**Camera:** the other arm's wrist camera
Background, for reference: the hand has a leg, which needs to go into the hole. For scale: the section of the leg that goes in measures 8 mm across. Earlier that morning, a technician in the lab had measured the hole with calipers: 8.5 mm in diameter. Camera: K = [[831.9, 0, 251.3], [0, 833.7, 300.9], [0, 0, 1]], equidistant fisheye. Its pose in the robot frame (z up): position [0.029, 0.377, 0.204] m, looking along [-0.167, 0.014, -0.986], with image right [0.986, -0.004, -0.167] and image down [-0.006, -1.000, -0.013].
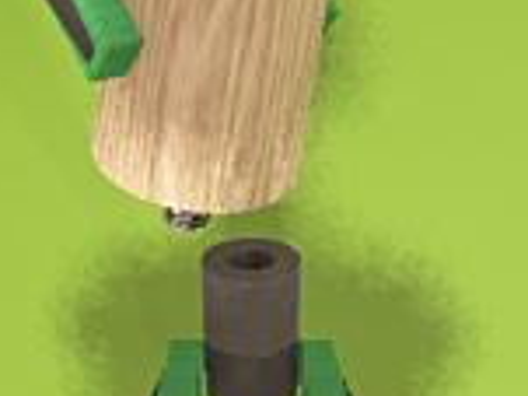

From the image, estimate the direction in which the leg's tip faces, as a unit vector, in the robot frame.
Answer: [-0.28, -0.73, -0.62]

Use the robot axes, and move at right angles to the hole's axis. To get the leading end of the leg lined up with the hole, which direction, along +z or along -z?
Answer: -z

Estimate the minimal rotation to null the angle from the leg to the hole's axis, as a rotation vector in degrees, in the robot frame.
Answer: [-11, -5, 11]

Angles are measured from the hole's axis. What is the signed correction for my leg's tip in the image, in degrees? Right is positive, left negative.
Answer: 10°

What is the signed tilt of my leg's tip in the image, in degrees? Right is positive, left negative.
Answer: -10°

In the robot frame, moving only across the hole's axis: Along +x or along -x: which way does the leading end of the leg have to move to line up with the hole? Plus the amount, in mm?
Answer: 10.5 mm +x

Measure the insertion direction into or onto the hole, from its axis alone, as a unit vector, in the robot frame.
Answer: [-0.08, -0.88, -0.48]

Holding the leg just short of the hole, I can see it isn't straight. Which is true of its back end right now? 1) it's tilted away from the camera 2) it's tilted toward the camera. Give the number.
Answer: 2

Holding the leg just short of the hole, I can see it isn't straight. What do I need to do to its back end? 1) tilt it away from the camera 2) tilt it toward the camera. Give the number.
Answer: 1

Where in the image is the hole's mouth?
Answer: (250, 257)

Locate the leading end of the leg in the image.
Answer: (185, 219)

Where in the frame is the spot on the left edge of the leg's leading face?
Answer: (163, 216)

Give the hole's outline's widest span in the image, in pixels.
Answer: 49

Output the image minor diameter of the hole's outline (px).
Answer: 21

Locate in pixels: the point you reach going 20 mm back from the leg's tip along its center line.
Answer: (202, 116)

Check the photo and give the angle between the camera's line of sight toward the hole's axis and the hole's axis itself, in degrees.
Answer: 65

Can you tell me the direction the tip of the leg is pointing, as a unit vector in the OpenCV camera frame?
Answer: [-0.17, 0.74, 0.65]

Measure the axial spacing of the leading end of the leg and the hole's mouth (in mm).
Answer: 8.1

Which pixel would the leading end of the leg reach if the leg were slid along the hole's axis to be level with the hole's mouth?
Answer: (187, 262)
